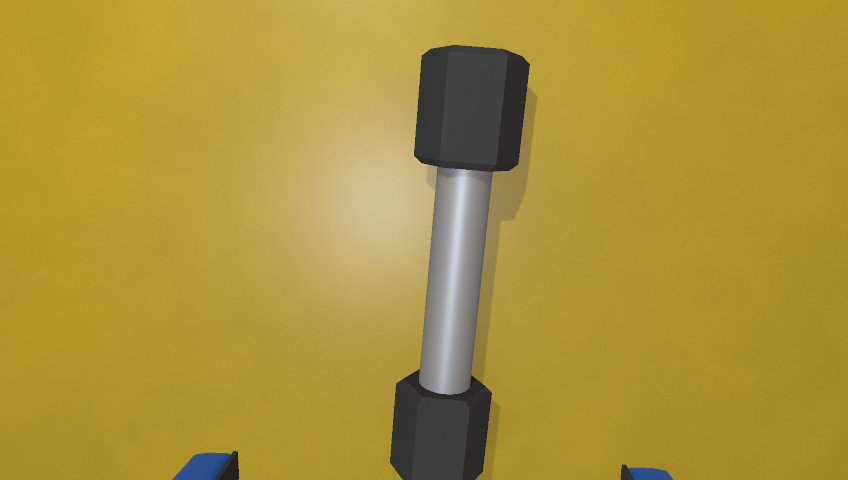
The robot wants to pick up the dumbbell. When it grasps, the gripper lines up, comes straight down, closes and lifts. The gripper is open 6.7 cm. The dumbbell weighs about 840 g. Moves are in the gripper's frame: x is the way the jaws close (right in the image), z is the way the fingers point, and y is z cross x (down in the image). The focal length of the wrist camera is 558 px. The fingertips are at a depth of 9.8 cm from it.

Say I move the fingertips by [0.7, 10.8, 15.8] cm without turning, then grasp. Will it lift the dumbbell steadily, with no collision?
No
